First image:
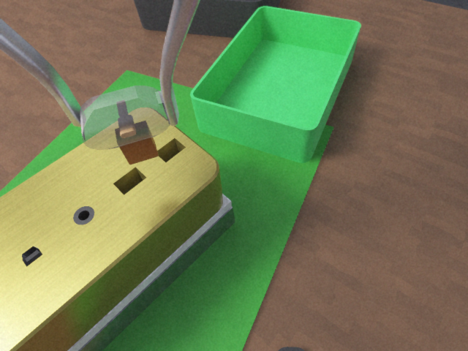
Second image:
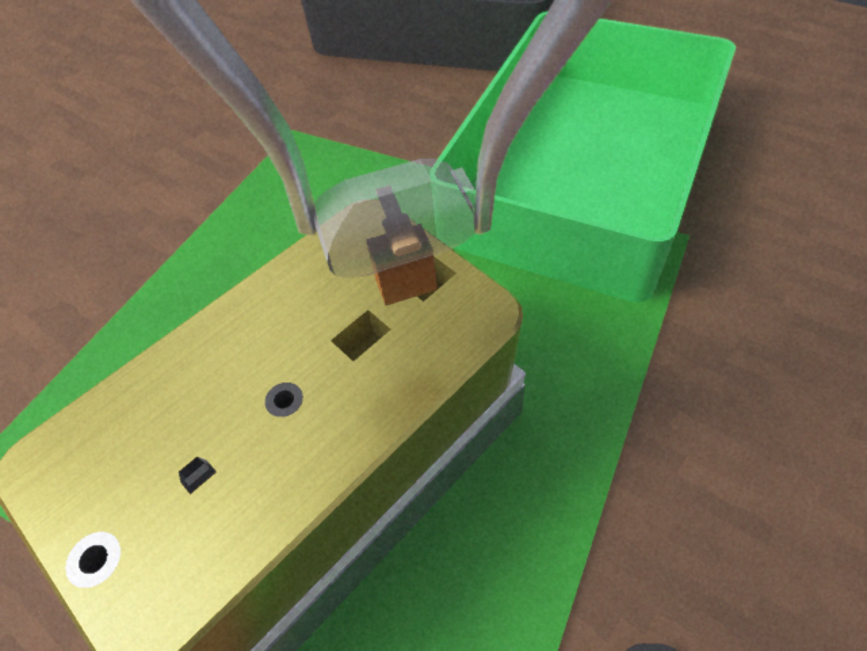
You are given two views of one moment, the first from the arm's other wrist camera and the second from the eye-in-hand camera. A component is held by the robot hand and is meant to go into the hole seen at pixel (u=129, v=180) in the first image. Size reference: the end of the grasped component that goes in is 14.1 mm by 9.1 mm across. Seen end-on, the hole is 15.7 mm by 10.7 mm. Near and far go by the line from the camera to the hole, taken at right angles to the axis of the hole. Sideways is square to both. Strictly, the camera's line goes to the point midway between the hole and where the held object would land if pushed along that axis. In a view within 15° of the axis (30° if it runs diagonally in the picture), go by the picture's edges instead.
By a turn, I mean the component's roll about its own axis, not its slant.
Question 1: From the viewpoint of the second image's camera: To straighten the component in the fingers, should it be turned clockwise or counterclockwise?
clockwise
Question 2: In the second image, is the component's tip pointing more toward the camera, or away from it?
away
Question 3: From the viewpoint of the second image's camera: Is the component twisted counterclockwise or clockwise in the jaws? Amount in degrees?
18° counterclockwise
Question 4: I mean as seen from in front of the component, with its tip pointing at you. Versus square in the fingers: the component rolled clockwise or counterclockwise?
clockwise
